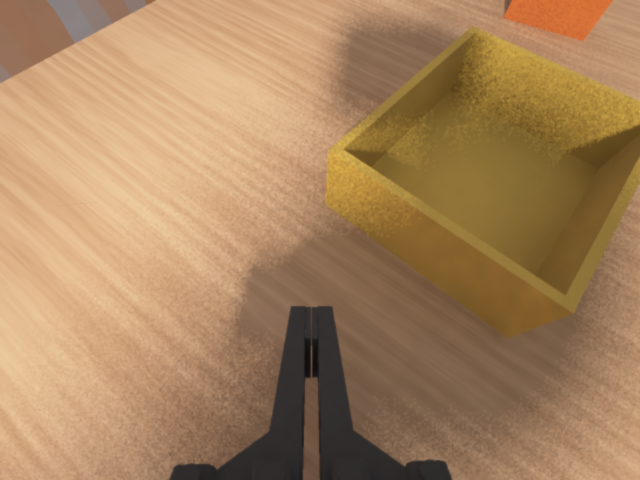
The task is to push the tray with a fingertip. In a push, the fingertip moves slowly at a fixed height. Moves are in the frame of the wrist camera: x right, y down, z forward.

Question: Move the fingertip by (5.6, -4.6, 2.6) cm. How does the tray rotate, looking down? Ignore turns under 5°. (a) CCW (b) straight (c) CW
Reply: b
